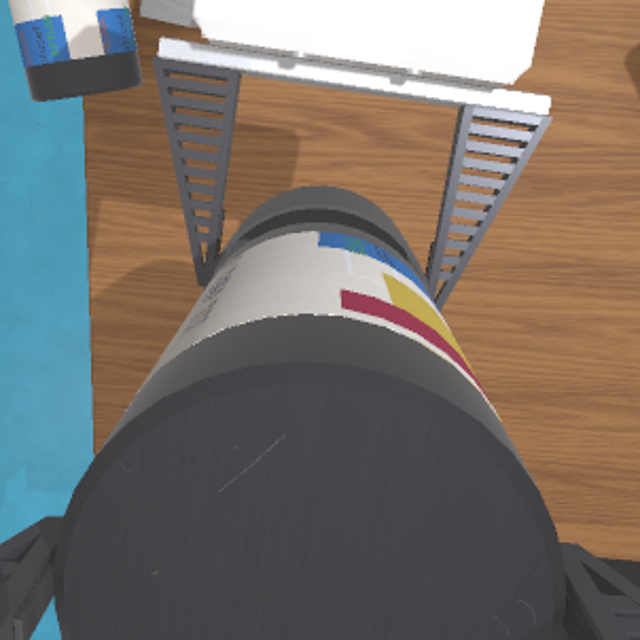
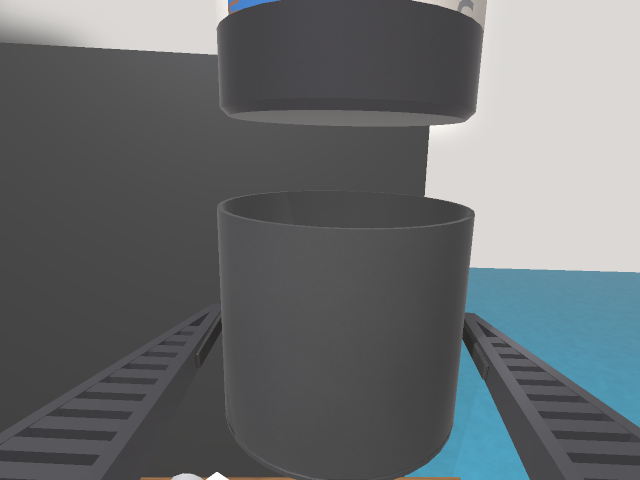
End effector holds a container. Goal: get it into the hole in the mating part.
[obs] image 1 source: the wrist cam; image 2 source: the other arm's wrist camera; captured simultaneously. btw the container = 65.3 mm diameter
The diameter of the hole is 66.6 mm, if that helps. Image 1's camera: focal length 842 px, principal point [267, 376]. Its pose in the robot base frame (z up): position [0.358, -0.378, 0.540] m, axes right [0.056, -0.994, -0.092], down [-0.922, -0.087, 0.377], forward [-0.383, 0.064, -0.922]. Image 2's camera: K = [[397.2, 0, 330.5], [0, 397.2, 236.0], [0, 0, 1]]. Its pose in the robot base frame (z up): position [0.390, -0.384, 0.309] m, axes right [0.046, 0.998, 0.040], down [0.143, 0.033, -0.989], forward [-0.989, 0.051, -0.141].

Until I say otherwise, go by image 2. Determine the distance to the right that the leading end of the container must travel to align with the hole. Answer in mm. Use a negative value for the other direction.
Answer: +0.3

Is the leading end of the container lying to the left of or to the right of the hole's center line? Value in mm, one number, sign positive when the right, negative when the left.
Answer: -0.3

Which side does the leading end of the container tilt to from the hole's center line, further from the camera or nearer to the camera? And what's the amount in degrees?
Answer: 0°

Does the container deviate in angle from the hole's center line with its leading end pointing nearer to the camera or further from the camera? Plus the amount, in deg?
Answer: 0°
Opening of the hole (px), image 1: [315, 322]
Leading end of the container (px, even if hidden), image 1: [315, 342]
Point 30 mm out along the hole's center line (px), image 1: [314, 350]
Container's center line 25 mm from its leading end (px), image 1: [314, 370]
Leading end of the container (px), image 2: [346, 120]
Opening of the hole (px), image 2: [344, 204]
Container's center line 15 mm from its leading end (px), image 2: [348, 60]
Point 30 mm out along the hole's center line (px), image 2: [348, 91]
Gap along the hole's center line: 22.6 mm
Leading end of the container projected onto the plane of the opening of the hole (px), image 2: [343, 204]
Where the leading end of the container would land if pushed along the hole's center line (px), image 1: [316, 322]

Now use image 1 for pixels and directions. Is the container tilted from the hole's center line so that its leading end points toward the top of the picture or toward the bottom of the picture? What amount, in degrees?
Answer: 0°
